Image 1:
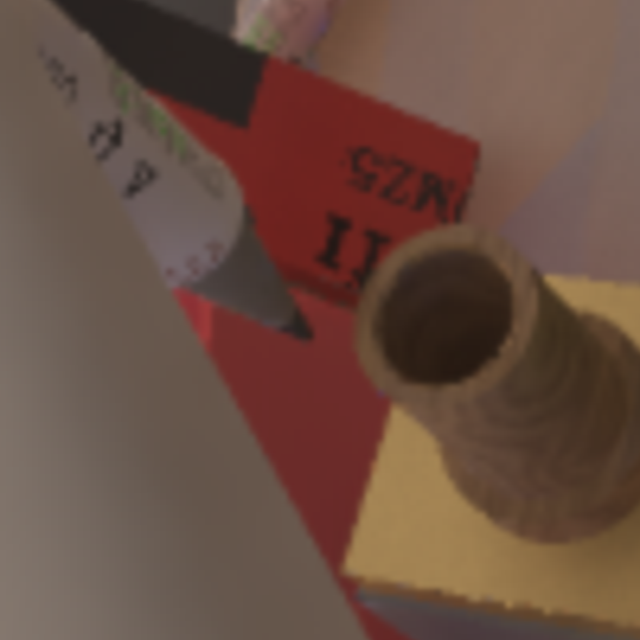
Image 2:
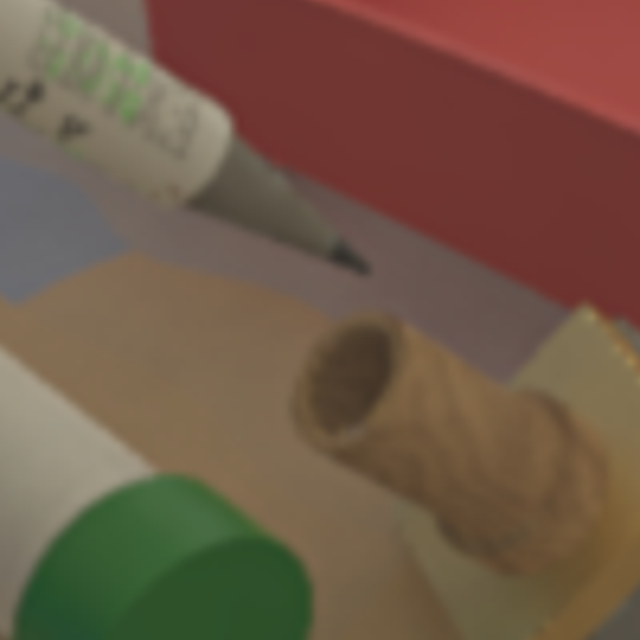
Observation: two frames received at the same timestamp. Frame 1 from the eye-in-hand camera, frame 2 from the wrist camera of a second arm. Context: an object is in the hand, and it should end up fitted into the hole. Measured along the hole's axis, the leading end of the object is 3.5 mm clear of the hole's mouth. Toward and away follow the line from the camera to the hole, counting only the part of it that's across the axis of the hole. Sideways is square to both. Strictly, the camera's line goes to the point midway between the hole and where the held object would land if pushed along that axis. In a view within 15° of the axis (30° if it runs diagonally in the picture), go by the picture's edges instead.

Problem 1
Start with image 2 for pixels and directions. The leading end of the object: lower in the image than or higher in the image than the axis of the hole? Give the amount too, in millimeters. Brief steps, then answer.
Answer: Leading end at (367, 271), hole at (347, 378)
Gap along the axis ≈ 3.5 mm
Pushed straight in, it lands at (393, 287)
Its miss has a component of 101.2 px toward the top of the picture
Scale that way ≈ 10.79 px/mm
Offset = 101.2 / 10.79 = 9.4 mm
=> Higher, 9.4 mm
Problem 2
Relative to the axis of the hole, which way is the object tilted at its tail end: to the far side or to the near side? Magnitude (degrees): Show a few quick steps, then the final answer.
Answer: Leading end at (367, 271)
30 mm back along its center line: (120, 114)
If it were straight, that would be at (120, 114)
The difference has a component of 0.0 px to the near side
At about 5.54 px/mm, that's 0.0 / 5.54 = 0.0 mm
Its tail end leans asin(0.0 / 30) = 0° that way
=> 0°
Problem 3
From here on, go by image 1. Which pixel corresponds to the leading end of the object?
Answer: (308, 336)
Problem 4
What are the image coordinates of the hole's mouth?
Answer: (444, 315)
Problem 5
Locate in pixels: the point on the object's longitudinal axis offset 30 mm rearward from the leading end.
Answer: (126, 175)
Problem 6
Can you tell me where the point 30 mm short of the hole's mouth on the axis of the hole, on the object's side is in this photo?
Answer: (280, 152)
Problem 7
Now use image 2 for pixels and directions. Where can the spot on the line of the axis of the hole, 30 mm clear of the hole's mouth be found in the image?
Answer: (99, 234)
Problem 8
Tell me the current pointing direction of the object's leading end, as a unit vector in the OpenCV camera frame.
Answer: [0.67, 0.27, 0.70]
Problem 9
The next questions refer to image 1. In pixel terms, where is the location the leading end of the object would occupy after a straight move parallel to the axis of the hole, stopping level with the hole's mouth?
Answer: (326, 352)
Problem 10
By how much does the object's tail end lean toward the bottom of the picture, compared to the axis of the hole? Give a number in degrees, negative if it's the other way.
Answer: 0
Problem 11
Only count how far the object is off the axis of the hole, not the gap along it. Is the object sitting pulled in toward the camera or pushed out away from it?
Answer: Pushed out away from the camera, 5.3 mm.
